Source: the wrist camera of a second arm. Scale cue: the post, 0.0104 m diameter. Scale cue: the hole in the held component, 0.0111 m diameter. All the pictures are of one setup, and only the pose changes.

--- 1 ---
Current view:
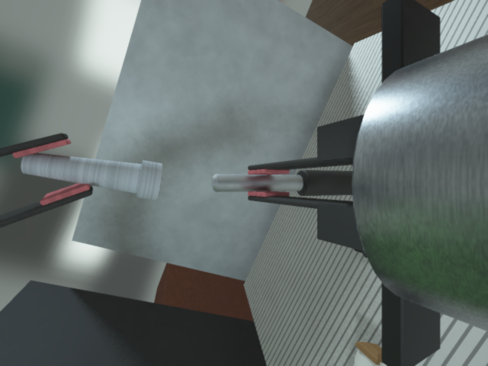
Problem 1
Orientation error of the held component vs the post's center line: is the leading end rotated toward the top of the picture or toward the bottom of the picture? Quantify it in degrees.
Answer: down, 8 degrees

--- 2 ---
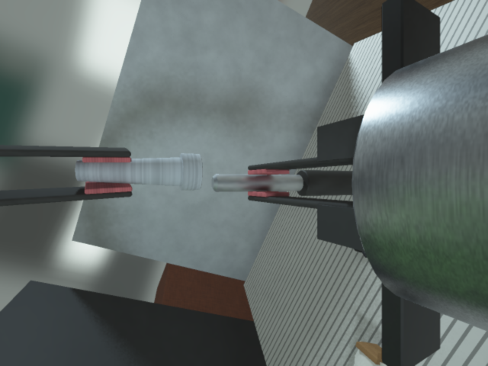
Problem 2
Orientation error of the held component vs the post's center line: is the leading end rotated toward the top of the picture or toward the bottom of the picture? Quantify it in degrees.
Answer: 0 degrees

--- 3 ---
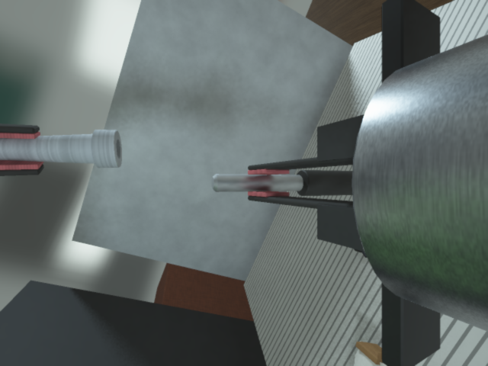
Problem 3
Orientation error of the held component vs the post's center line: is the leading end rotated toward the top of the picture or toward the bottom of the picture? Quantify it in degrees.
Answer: up, 2 degrees

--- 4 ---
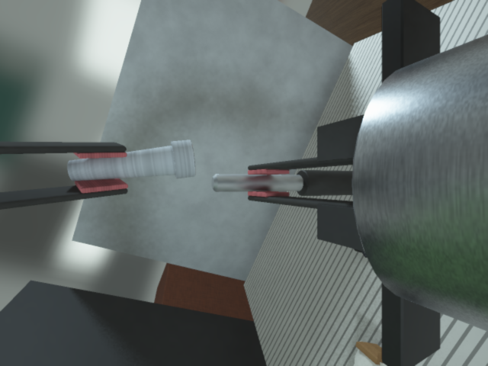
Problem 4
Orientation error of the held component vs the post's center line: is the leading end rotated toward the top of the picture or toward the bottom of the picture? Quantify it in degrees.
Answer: up, 8 degrees

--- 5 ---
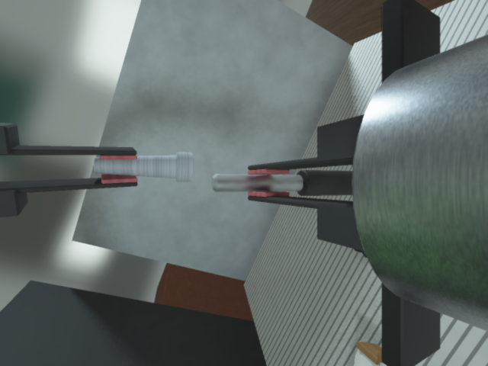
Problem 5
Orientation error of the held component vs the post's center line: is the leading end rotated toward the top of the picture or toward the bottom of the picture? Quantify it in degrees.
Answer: 0 degrees

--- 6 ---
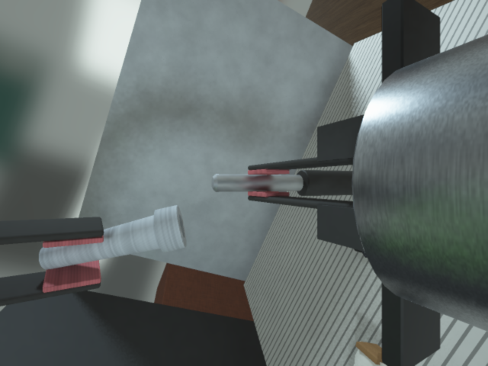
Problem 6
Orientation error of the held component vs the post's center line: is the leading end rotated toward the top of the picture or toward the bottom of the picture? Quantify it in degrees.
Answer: up, 11 degrees

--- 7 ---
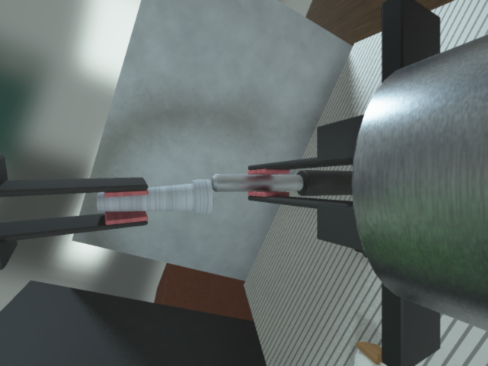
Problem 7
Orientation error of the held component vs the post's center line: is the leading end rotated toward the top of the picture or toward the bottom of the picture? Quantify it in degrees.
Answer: up, 2 degrees

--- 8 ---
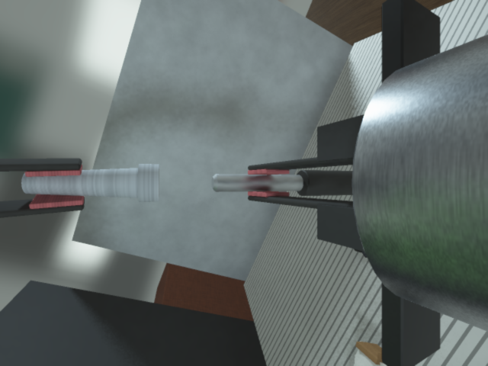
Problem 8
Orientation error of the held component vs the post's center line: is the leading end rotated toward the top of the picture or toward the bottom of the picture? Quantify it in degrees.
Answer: 0 degrees
